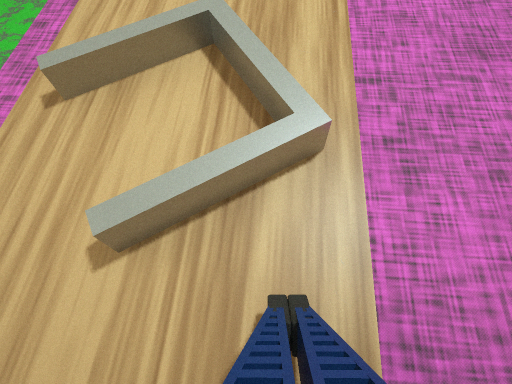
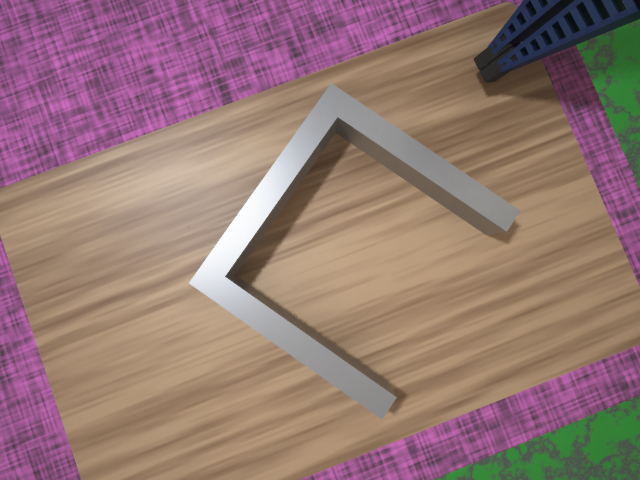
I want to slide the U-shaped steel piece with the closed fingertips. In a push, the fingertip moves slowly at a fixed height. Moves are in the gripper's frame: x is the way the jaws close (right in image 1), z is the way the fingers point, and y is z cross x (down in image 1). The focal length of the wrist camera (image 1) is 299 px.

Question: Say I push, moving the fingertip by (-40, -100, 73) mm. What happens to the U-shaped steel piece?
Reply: It slides along with almost no turn.
